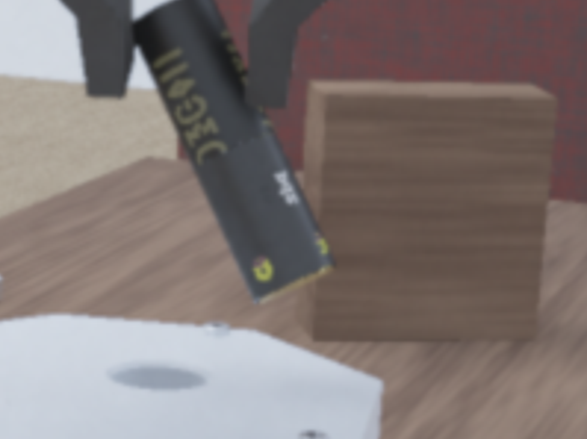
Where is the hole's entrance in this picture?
[159, 374]
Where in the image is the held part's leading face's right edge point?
[337, 266]
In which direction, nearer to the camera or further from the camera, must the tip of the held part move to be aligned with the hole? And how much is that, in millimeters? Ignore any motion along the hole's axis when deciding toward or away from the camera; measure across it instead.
Unclear from this view: probably between 6.0 mm nearer and 5.0 mm further. A closer look or another angle would help.
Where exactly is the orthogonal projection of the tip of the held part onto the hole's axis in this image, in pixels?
[162, 279]
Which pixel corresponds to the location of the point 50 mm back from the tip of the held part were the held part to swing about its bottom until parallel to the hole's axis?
[307, 66]
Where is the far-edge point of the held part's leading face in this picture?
[300, 286]
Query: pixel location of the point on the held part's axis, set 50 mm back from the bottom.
[205, 87]
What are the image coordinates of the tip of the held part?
[296, 285]
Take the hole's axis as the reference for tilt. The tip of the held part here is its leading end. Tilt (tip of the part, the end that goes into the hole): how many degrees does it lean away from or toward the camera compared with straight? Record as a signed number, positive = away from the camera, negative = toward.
-18°
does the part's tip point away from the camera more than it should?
no
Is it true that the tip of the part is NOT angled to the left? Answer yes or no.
yes
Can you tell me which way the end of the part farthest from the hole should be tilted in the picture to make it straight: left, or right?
Right
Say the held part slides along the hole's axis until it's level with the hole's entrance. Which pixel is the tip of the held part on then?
[291, 380]
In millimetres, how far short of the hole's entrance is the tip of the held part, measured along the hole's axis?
22.7 mm
